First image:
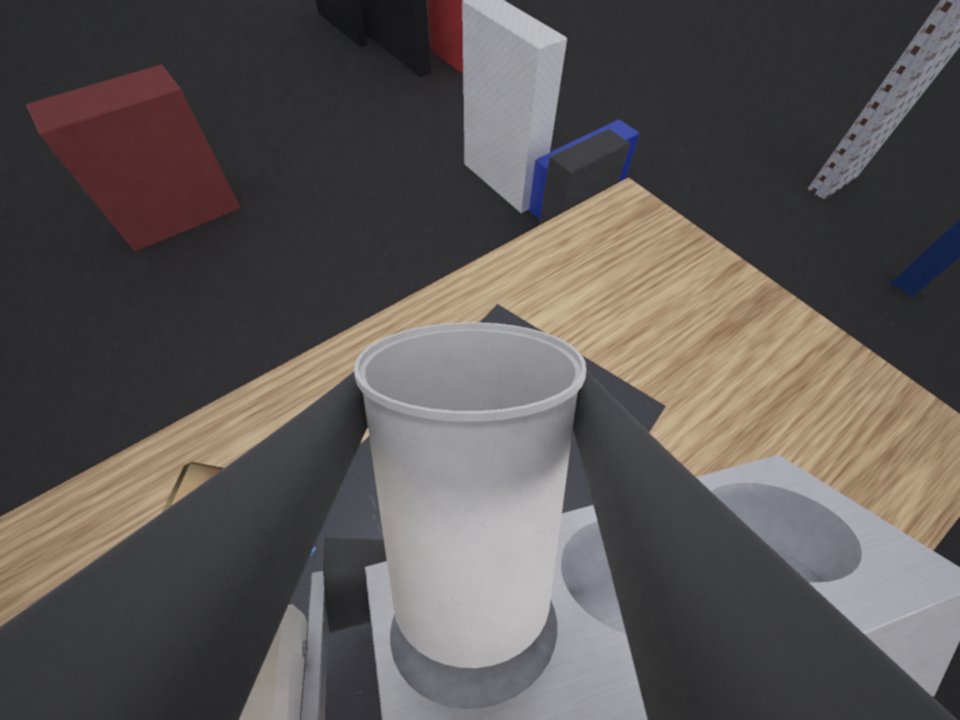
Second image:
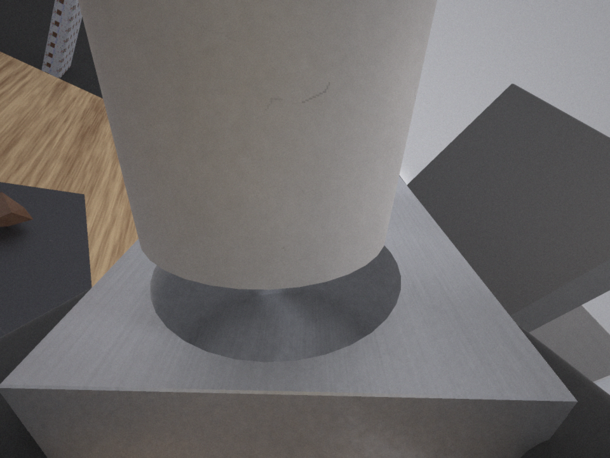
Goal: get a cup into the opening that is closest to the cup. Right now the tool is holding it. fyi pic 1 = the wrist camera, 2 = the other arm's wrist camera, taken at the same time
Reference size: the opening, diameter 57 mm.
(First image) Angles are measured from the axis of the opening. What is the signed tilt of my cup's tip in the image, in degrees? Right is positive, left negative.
-4°
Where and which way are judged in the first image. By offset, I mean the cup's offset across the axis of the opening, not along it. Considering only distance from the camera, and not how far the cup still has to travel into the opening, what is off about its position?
It is too far from the camera
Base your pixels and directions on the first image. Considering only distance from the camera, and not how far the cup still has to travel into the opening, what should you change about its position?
Move it closer to the camera
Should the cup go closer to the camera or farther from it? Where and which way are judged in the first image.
Closer
